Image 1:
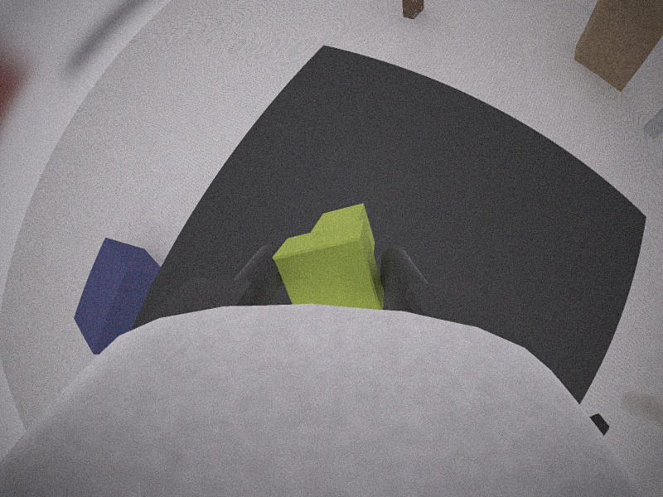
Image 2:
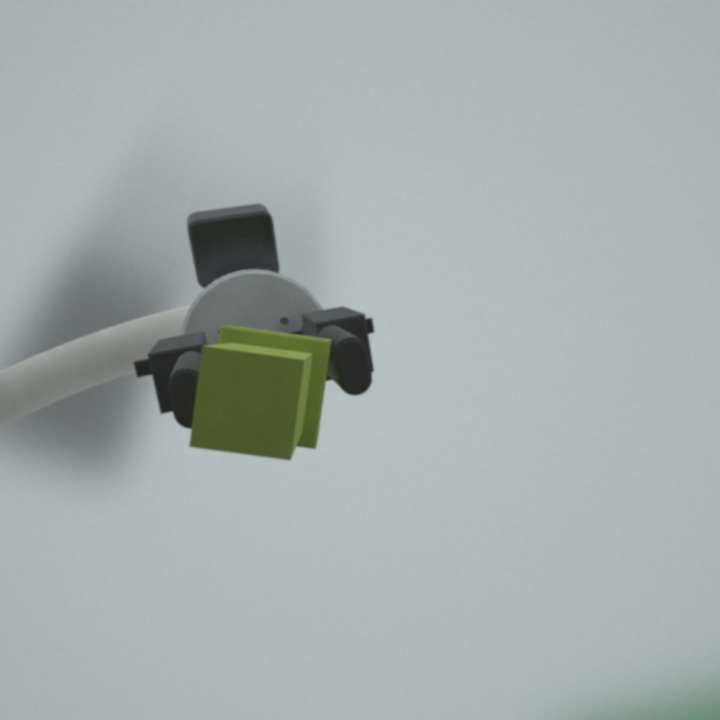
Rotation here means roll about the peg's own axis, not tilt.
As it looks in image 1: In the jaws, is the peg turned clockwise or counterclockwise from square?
counterclockwise
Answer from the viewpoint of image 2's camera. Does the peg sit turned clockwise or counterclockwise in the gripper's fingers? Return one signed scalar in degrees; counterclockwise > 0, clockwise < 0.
-18
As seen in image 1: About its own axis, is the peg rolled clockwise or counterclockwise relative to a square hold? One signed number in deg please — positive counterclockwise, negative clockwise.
18
